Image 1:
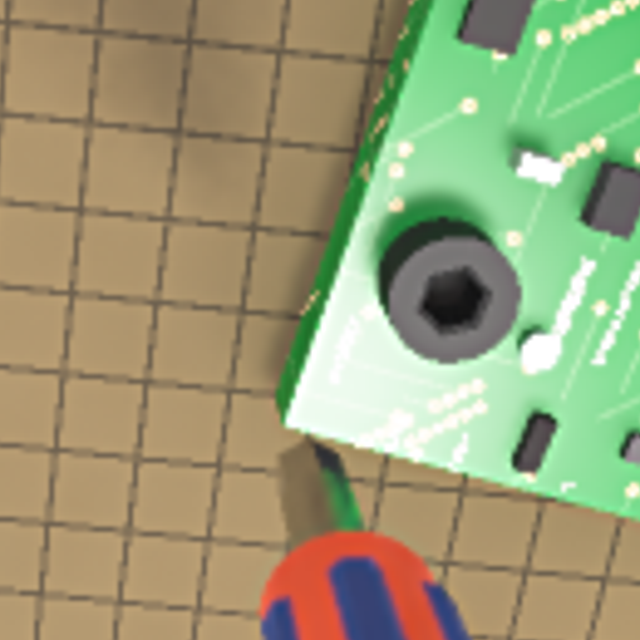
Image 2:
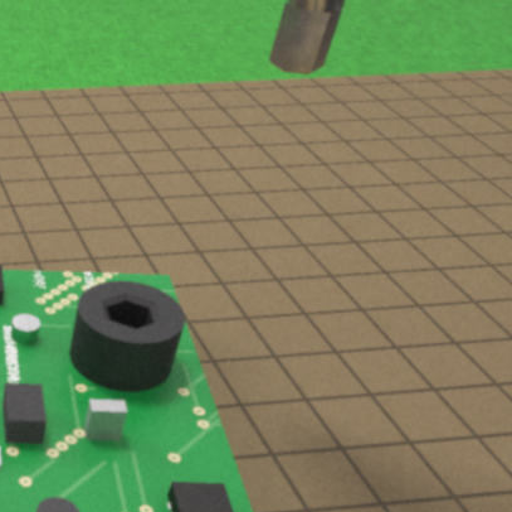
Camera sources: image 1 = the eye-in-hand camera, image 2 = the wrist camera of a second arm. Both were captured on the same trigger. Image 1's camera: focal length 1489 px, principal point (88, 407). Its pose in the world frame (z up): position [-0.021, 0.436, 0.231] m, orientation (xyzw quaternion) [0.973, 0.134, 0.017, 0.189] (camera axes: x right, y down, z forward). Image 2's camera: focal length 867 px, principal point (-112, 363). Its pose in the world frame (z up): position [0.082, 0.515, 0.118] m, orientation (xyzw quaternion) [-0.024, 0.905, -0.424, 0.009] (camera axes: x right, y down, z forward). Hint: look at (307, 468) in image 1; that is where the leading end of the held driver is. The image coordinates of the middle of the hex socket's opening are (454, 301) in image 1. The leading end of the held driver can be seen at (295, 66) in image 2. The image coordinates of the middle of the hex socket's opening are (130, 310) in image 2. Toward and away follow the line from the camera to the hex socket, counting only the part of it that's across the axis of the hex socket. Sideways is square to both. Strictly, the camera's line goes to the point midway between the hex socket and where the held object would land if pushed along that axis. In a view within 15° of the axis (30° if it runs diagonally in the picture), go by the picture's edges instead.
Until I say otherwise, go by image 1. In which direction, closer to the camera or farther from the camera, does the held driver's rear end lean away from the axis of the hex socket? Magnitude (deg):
0°
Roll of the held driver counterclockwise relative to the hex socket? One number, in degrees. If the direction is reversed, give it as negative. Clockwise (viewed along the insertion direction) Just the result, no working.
+15
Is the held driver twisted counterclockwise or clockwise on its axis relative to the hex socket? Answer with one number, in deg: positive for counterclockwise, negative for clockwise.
+15
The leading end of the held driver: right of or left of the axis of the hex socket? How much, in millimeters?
left, 26 mm
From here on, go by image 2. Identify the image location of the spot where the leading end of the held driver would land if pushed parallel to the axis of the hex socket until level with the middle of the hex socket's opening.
(232, 268)
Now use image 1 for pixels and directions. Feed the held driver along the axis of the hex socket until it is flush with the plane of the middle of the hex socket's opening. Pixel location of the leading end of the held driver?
(275, 357)
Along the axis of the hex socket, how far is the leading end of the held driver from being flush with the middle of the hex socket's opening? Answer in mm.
40 mm
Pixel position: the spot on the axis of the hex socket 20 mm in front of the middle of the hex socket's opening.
(486, 348)
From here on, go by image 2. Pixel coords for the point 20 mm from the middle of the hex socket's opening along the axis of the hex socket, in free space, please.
(153, 213)
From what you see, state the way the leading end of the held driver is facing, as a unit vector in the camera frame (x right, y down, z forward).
[0.00, 0.77, 0.64]
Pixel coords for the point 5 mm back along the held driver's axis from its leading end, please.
(304, 35)
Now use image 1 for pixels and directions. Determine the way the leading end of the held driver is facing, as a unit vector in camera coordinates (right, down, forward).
[0.02, -0.37, 0.93]
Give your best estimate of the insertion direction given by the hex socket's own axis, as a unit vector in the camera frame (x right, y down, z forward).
[0.02, -0.37, 0.93]
